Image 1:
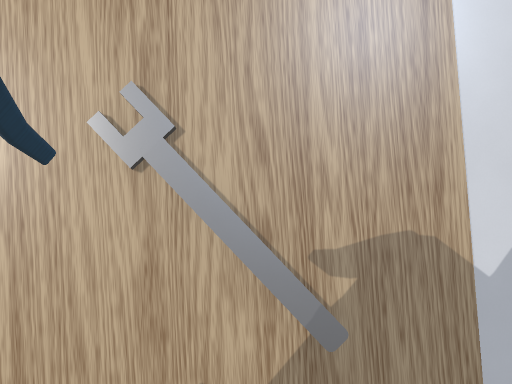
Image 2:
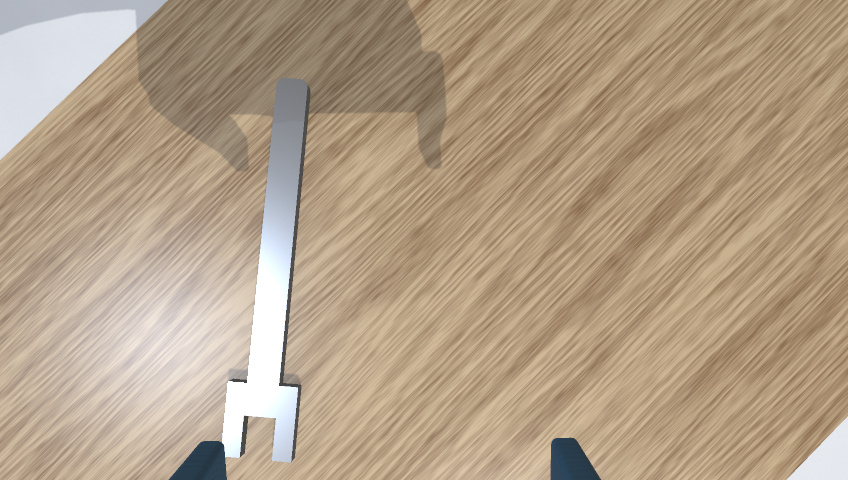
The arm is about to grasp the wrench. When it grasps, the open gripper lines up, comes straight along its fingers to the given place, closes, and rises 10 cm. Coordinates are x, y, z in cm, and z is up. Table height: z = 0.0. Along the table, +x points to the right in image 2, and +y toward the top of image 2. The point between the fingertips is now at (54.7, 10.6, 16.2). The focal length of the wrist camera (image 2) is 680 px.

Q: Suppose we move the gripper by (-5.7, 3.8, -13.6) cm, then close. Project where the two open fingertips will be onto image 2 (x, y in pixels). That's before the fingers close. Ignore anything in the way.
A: (190, 290) and (359, 289)

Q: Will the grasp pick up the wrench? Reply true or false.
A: false
